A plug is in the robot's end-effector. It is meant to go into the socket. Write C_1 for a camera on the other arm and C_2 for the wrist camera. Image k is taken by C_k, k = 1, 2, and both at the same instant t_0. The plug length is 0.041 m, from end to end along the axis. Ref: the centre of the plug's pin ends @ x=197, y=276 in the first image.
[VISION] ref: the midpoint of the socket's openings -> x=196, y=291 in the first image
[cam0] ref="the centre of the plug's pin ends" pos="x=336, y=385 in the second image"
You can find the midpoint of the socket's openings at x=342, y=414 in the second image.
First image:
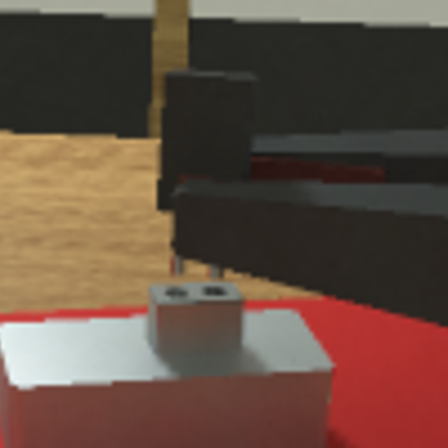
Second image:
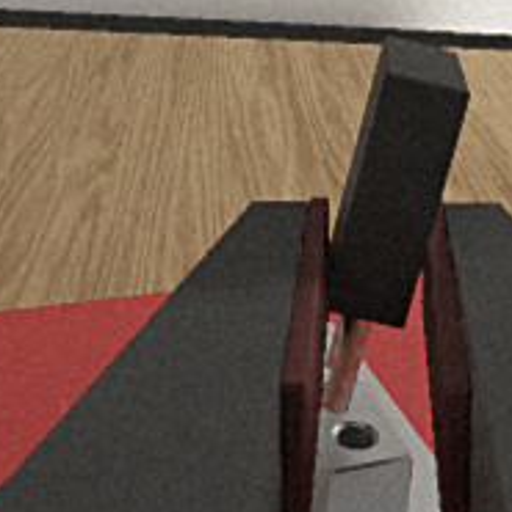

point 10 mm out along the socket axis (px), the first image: x=198, y=246
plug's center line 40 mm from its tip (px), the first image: x=211, y=77
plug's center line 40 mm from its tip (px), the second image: x=423, y=67
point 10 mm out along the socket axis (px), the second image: x=349, y=338
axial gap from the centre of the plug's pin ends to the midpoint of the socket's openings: 4 mm
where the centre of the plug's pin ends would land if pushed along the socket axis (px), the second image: x=333, y=415
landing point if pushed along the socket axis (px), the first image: x=196, y=293
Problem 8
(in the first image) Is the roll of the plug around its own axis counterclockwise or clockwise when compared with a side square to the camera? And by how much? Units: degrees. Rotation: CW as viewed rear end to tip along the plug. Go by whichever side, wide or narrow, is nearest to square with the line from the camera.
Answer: Hard to tell from this view: probably between 44° clockwise and 5° clockwise. I'd look again from closer, or from another side.
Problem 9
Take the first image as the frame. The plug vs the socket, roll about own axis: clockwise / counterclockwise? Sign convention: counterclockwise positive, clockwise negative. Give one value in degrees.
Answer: -24
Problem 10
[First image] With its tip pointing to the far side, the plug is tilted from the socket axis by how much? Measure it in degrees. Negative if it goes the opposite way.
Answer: -9
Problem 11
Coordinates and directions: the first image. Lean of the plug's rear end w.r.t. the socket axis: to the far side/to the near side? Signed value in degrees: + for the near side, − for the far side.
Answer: -9
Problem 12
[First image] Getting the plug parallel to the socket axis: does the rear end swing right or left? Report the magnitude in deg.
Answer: left, 1°
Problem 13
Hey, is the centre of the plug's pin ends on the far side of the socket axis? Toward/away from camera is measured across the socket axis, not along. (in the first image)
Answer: no
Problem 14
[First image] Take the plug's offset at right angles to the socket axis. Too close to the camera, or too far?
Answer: Too close.
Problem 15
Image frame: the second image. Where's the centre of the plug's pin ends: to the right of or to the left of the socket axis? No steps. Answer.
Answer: left
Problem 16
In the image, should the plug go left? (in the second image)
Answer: No
